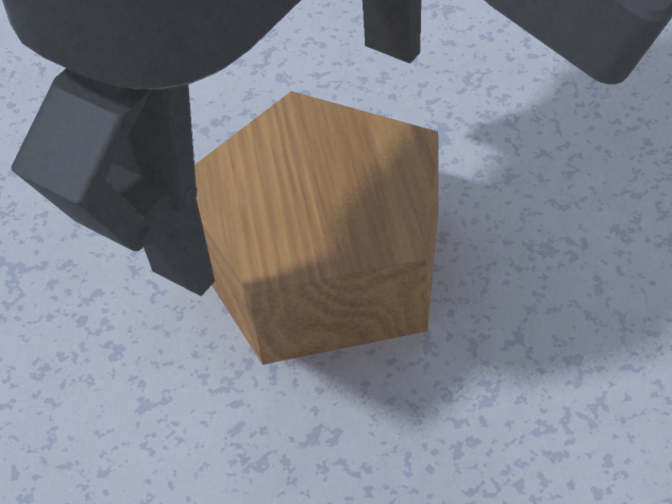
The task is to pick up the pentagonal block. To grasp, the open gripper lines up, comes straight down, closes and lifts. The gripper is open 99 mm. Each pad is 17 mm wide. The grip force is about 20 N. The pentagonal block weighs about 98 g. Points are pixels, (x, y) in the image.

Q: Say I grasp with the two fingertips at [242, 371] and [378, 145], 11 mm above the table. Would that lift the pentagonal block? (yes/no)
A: yes
